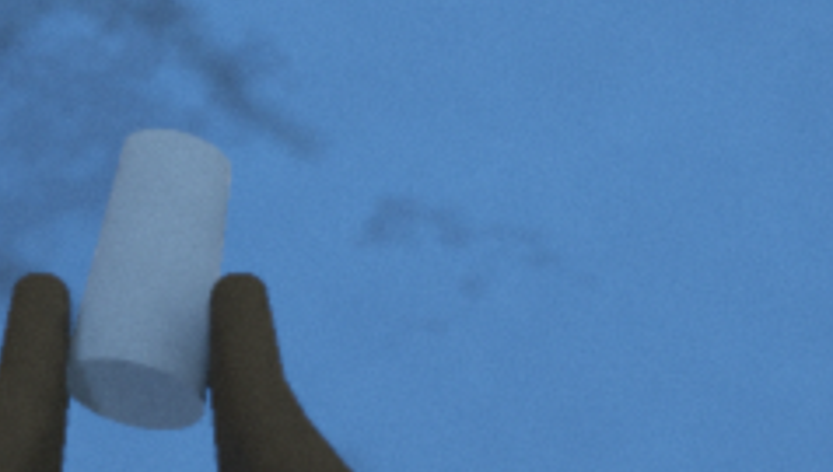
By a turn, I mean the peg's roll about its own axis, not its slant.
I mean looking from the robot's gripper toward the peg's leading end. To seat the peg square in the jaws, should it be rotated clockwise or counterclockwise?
counterclockwise

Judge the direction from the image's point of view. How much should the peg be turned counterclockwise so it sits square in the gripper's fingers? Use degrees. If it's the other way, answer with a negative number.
14.4

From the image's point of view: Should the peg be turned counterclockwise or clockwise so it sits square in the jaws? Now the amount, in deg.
counterclockwise, 14.4°

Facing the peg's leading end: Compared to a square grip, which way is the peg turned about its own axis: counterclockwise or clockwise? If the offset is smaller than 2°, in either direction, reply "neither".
counterclockwise
